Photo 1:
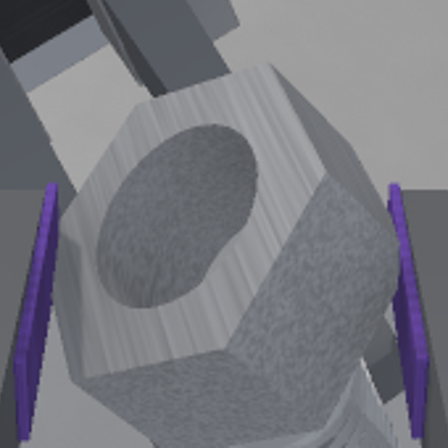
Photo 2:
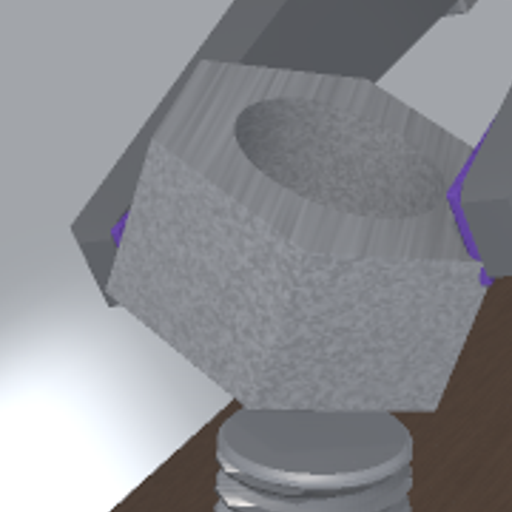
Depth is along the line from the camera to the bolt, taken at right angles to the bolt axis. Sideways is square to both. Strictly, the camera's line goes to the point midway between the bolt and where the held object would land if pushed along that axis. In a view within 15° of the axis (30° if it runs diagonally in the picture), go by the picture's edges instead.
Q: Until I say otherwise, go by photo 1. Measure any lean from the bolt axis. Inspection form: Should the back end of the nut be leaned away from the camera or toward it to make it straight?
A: The back end should be leaned 12° toward the camera.
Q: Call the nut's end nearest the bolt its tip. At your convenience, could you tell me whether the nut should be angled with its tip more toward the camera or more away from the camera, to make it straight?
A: Away
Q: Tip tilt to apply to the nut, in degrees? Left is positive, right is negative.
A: +17°
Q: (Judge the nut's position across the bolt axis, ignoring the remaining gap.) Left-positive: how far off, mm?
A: -3 mm
